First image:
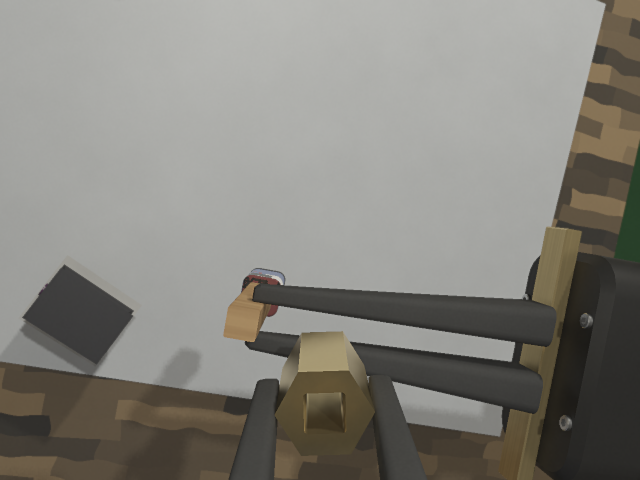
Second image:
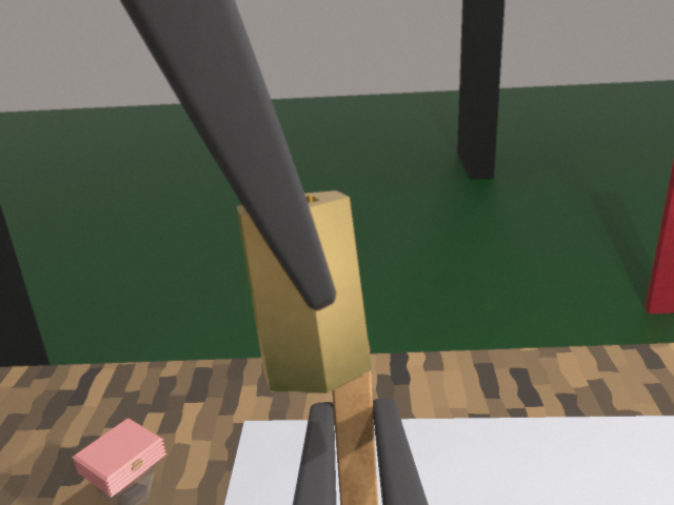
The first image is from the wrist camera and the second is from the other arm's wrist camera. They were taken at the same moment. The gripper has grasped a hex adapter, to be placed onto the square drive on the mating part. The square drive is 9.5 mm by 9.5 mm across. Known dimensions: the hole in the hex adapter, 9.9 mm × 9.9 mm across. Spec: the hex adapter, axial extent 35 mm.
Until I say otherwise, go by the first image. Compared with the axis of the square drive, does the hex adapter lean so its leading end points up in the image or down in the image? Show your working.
Leading end at (323, 366)
30 mm back along its center line: (324, 405)
If it were straight, that would be at (324, 397)
The difference has a component of 8.5 px down in the image
At about 4.1 px/mm, that's 8.5 / 4.1 = 2.1 mm
Its back end leans asin(2.1 / 30) = 4° that way, so its leading end points up in the image
So: Up
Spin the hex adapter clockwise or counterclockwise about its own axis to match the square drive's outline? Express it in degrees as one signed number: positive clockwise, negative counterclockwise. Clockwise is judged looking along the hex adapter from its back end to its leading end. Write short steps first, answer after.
Across its leading end, its midline runs from (285, 367) to (361, 364)
Matched to the square drive, that would run from (285, 359) to (360, 372)
So it's rolled about 12° counterclockwise
So: 12
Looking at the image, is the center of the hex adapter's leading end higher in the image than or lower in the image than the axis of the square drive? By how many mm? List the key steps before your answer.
Leading end at (323, 366), square drive at (241, 324)
Gap along the axis ≈ 4.4 mm
Pushed straight on, it lands at (323, 362)
Its miss has a component of 38.4 px down in the image
Scale that way ≈ 3.36 px/mm
Offset = 38.4 / 3.36 = 11.4 mm
So: Lower, 11.4 mm
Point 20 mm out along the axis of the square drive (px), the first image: (232, 337)
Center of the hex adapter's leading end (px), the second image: (316, 371)
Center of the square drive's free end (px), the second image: (349, 346)
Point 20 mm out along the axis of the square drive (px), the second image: (344, 266)
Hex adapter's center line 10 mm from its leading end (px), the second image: (309, 324)
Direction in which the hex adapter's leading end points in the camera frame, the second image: [0.13, 0.97, 0.22]
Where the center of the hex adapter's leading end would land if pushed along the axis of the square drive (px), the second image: (317, 391)
